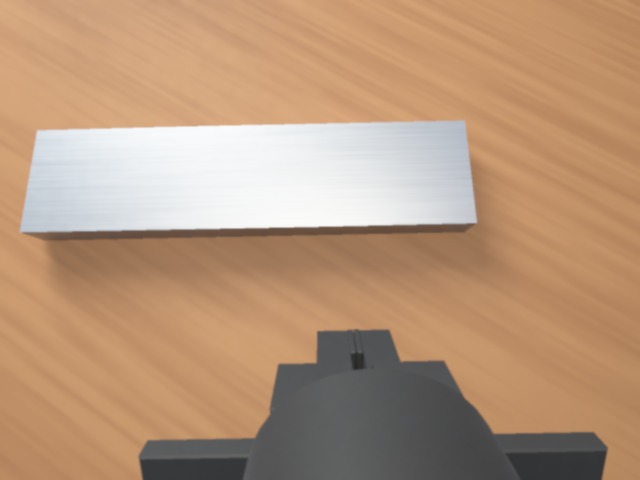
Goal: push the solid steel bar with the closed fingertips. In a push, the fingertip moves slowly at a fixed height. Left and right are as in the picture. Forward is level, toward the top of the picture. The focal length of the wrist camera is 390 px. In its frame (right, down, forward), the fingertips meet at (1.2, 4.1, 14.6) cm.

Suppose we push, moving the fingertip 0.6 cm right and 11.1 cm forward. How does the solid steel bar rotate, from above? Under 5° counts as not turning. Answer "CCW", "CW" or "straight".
CCW
